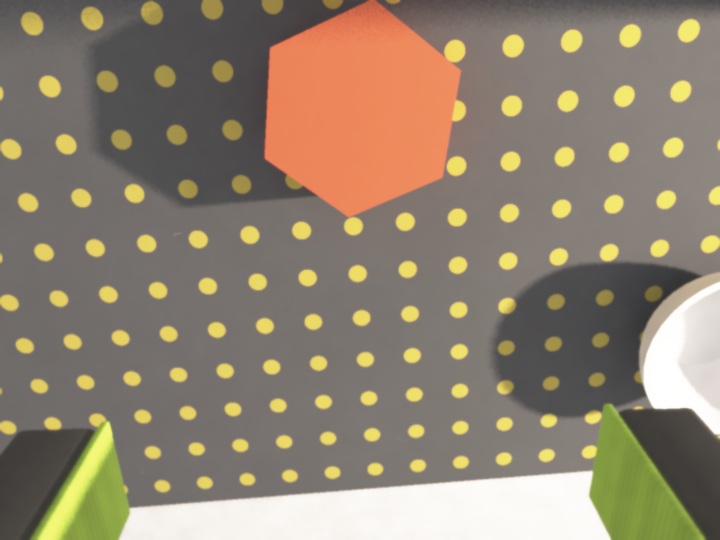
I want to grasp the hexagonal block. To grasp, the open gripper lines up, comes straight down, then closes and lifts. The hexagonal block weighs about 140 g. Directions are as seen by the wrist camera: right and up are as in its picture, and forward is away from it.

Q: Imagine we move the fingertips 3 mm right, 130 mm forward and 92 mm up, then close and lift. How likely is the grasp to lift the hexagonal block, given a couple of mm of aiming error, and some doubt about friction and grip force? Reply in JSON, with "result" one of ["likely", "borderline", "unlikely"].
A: {"result": "borderline"}

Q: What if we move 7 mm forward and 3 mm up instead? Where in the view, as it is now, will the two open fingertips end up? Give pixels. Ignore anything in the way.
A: (136, 440) and (579, 424)
